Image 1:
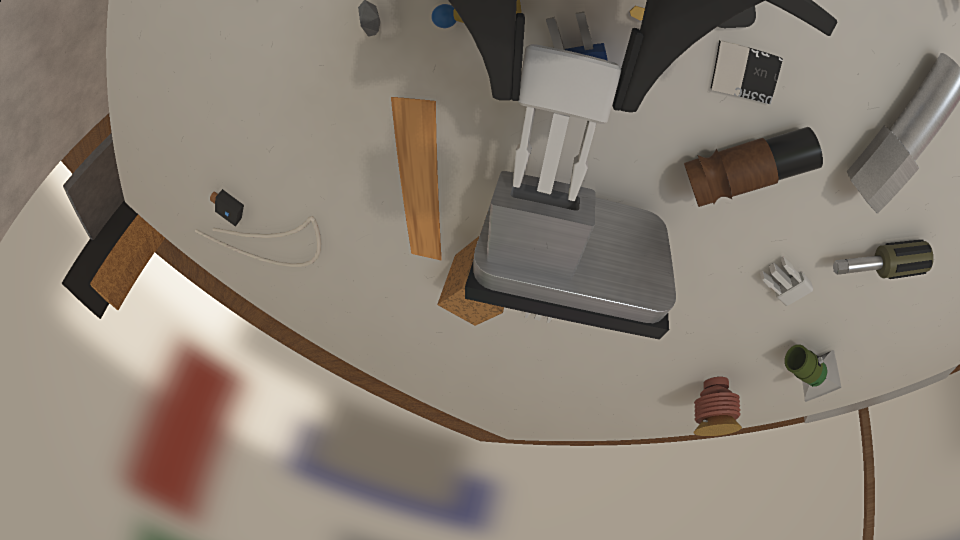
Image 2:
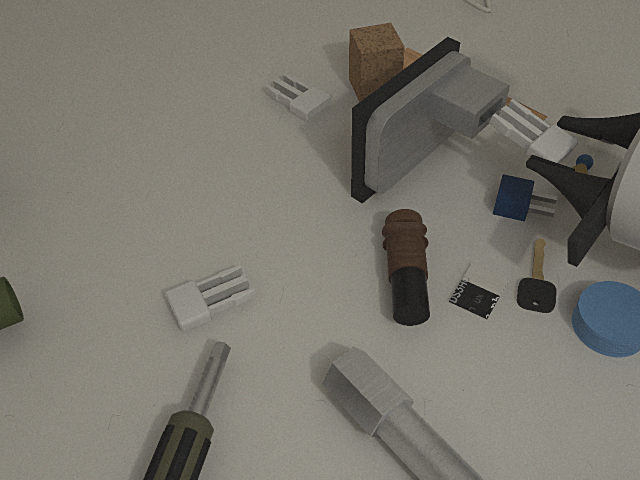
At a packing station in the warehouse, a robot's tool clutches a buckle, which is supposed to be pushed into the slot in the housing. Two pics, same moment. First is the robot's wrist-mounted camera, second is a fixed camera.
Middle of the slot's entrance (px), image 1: (545, 196)
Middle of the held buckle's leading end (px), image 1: (544, 188)
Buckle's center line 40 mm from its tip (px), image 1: (569, 75)
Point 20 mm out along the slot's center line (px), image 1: (555, 151)
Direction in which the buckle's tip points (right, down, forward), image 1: [-0.11, 0.72, 0.69]
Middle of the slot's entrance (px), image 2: (490, 112)
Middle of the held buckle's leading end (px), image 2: (500, 110)
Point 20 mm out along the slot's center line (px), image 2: (518, 126)
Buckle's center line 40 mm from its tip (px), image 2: (554, 150)
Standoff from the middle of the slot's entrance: 6.1 mm
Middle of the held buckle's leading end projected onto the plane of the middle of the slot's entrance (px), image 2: (492, 106)
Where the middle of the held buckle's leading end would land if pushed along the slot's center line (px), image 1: (541, 201)
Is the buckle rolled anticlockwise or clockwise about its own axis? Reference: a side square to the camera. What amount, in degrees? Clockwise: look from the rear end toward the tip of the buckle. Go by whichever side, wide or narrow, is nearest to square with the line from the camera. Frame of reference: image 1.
0°
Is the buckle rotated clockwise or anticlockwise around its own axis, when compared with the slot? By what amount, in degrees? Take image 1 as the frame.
Clockwise, 2°
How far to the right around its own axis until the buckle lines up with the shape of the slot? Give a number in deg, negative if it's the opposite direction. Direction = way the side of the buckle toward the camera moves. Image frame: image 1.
+2
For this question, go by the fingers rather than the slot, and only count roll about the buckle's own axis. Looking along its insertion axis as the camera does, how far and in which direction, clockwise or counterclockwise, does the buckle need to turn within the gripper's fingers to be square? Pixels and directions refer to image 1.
It needs to turn 11° counterclockwise in the fingers.
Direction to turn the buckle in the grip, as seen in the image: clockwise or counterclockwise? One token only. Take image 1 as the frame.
counterclockwise
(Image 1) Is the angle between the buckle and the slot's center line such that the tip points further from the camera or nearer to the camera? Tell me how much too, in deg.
Nearer, 12°
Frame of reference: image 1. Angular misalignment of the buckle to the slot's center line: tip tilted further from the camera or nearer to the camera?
Nearer
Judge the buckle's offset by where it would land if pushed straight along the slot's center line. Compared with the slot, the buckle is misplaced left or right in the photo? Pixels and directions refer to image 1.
Left
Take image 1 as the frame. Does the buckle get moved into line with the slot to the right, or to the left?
right
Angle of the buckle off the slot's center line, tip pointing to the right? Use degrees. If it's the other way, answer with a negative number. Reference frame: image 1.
-1
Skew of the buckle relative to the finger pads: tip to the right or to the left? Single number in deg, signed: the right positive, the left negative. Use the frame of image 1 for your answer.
-6
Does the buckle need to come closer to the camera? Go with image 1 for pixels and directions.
No.
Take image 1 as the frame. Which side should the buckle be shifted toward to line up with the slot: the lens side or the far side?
the far side
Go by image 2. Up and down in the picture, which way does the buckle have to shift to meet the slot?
Down
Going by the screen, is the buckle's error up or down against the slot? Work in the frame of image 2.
The error is up on the screen.
